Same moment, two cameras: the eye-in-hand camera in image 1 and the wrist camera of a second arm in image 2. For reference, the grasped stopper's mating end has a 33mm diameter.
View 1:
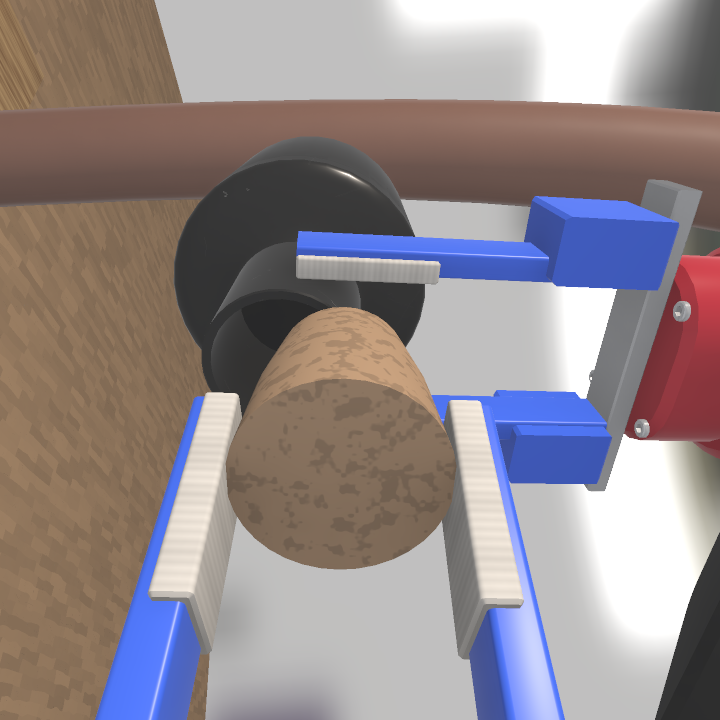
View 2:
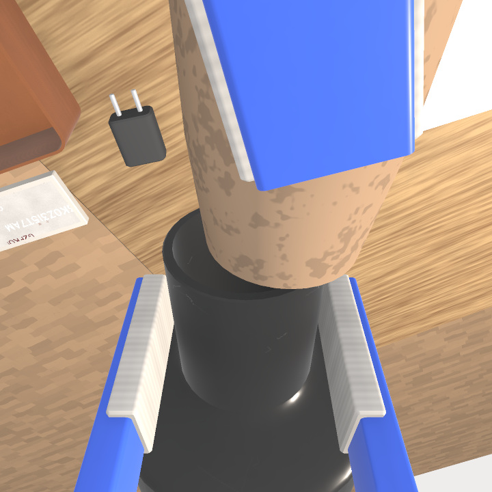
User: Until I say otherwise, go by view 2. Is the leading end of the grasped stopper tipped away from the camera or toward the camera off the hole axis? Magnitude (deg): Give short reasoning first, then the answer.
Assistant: If it were straight, the grasped stopper would be seen about 54° from end-on
It's seen about 54° from end-on
Its tail end leans 54 - 54 = 0°
Answer: 0°

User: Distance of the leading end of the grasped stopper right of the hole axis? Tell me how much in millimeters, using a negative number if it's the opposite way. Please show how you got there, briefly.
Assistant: Leading end at (281,235), hole at (245,241)
Gap along the axis ≈ 12.2 mm
Pushed straight in, it lands at (278,283)
Its miss has a component of 33.7 px right
Scale that way ≈ 4.6 px/mm
Offset = 33.7 / 4.6 = 7.3 mm
Answer: +7.3

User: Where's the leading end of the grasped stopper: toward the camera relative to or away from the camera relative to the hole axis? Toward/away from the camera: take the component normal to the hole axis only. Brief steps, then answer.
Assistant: View 2: leading end at (281,235), hole at (245,241)
View 1: leading end at (342,368), hole at (282,365)
Let g be the gap along the axis, d the offset away from view 2's camera, and s the offset to the right in view 2
s ≈ 7.3 mm
In view 2 it looks 1.0 mm out along the axis: 0.8 g + 0.61 d - 0.03 s = 1.0
In view 1 it looks 12.7 mm across the axis (right is positive): -0.99 d - 0.15 s = 12.7
Solving: g = 12.1 mm, d = -13.9 mm
Answer: toward

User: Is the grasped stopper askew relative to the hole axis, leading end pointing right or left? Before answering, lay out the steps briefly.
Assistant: Leading end at (281,235)
10 mm back along its center line: (287,187)
If it were straight, that would be at (285,187)
The difference has a component of 2.0 px right
At about 5.98 px/mm, that's 2.0 / 5.98 = 0.3 mm
Its tail end leans asin(0.3 / 10) = 2° that way, so its leading end points left
Answer: left

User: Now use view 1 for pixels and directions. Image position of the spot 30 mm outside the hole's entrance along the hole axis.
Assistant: (265,437)

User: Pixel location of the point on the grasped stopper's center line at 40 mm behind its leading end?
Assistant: (341,481)

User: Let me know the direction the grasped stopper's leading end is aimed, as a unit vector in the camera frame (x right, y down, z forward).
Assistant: [-0.02, -0.42, 0.91]

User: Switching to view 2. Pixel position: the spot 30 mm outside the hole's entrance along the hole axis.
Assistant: (245,111)

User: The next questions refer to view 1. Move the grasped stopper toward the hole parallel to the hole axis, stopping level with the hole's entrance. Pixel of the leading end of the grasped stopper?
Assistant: (343,344)

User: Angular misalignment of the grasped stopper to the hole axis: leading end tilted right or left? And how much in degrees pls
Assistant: 0°
